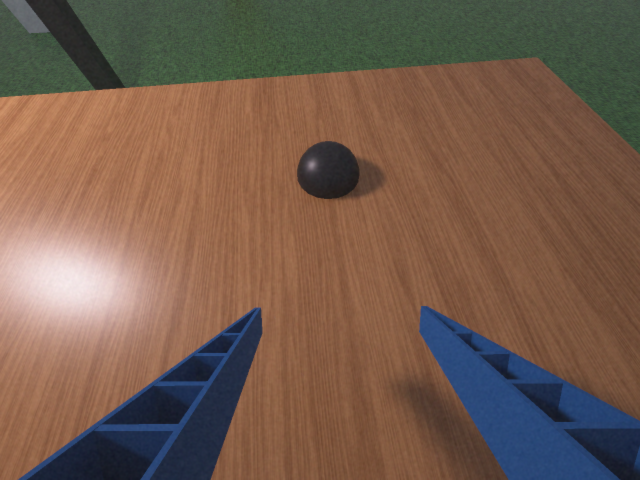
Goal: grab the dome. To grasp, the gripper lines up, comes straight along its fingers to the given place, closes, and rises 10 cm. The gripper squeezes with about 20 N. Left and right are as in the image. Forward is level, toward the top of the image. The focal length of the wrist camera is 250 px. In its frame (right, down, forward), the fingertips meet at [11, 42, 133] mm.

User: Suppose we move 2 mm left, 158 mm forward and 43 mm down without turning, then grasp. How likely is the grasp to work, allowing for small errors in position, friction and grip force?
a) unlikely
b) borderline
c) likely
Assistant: b

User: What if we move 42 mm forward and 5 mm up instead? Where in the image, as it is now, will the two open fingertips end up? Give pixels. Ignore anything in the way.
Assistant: [268, 245] and [409, 244]

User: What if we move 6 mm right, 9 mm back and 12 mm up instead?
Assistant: [266, 335] and [444, 334]

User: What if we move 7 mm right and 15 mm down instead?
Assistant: [278, 325] and [423, 324]

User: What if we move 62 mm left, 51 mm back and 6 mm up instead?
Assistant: [94, 443] and [298, 442]

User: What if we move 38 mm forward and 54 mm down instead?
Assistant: [281, 284] and [387, 284]

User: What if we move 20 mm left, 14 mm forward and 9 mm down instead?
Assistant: [233, 298] and [376, 297]

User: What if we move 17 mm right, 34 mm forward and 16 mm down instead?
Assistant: [299, 271] and [428, 270]
